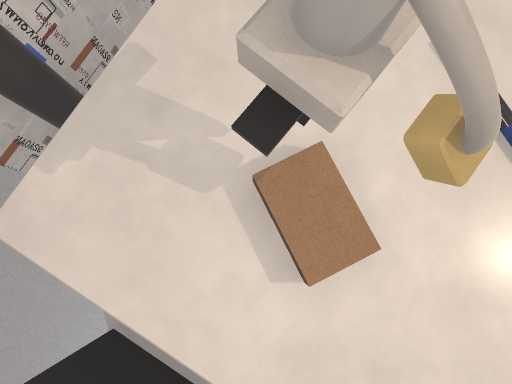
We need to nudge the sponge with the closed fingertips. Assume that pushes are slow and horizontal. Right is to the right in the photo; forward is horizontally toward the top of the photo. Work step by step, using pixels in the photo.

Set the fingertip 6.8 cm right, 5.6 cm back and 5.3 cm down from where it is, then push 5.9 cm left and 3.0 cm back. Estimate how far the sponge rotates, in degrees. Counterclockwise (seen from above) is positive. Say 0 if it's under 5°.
Center of mass: [313, 212]
Path: [366, 197] to [303, 229]
Looking along the push, its line passes 1.0 cm left of the center of mass.
Pushing on the left turns it clockwise.
Answer: -22
